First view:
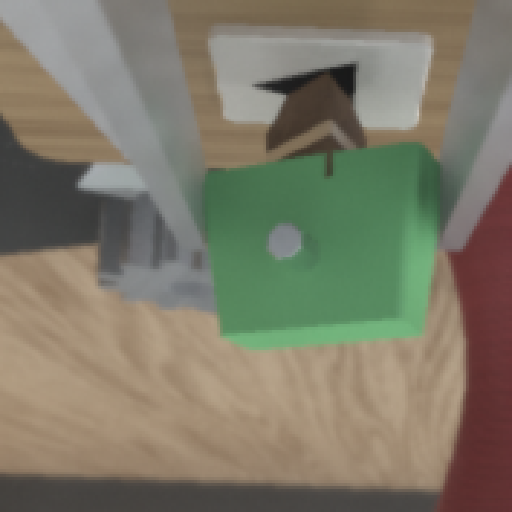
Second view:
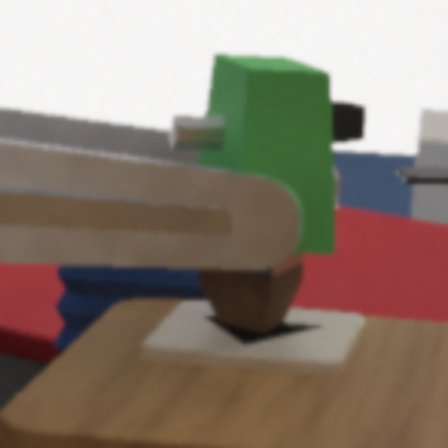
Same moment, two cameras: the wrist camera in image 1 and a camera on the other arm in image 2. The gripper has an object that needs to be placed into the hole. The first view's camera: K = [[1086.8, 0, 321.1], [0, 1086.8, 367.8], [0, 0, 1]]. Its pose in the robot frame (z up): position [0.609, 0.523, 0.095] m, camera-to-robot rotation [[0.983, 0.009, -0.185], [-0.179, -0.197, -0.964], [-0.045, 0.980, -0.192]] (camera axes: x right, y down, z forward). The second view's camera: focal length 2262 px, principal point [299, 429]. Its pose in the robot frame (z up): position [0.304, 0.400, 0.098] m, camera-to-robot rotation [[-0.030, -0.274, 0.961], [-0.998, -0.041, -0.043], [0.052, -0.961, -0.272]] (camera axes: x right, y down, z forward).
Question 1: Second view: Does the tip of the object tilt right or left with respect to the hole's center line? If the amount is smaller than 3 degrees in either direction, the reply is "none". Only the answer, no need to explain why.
none

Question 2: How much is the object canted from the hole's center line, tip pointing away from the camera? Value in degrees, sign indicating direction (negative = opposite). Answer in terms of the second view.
-3

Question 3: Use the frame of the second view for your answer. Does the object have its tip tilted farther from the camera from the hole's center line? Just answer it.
no

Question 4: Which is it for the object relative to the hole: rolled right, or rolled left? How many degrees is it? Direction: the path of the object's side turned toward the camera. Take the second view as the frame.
right, 22 degrees

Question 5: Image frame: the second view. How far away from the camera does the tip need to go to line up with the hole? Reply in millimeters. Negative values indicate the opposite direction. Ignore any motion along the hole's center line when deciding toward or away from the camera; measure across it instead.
-0.3
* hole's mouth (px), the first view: [320, 88]
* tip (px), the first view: [321, 89]
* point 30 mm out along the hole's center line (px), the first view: [309, 311]
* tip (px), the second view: [254, 325]
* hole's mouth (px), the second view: [257, 328]
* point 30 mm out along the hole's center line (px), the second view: [268, 89]
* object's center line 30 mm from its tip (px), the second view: [268, 84]
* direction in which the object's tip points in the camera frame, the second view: [-0.06, 0.97, 0.23]
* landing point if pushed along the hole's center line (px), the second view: [254, 328]
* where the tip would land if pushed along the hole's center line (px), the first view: [321, 87]
